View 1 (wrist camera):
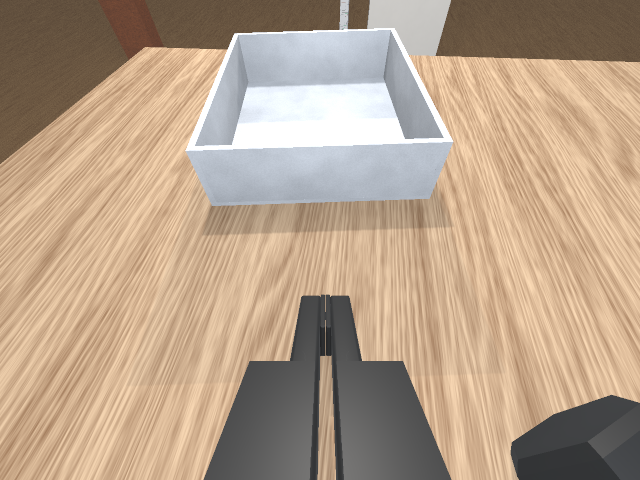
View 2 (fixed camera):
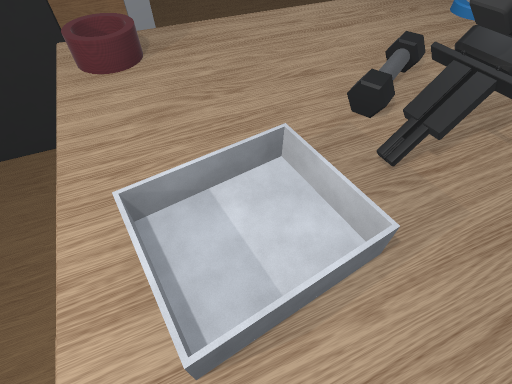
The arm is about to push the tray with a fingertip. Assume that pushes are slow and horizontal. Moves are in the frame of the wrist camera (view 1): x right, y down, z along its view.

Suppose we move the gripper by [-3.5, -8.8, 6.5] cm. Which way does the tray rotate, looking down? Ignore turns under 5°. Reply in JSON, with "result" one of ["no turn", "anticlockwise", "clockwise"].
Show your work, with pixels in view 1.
The push goes from [325, 307] to [273, 158].
In view 1, it goes mostly up.
The center of mass is at [317, 112].
The push's line passes left of the center of mass.
Pushing up, left of the center of mass, turns it clockwise.
Answer: {"result": "clockwise"}
